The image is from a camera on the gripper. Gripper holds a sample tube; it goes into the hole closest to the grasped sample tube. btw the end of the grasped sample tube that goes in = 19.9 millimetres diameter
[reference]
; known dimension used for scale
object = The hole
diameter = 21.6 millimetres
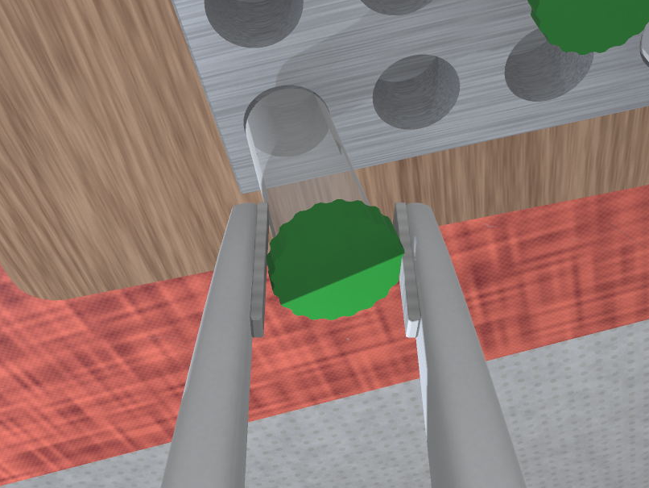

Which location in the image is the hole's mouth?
(287, 122)

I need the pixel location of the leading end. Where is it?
(287, 124)

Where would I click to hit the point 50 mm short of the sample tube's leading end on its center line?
(337, 268)

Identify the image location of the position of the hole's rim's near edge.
(282, 85)

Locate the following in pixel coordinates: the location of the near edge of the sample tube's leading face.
(283, 90)

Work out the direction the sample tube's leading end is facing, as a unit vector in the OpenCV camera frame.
[-0.20, -0.62, 0.76]

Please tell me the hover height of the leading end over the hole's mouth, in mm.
9.0 mm

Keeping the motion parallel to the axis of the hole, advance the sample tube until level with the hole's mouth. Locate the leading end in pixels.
(284, 102)

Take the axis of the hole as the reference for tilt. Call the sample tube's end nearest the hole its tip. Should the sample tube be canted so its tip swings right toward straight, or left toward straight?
Right

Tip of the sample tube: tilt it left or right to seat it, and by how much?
Right by 7°

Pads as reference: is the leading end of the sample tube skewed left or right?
Left

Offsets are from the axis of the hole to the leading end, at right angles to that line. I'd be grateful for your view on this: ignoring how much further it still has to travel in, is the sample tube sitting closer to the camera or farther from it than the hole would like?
closer

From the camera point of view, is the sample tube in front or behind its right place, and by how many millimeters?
In front, 5.9 mm

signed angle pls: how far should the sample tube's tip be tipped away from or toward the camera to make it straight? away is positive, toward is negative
-3°
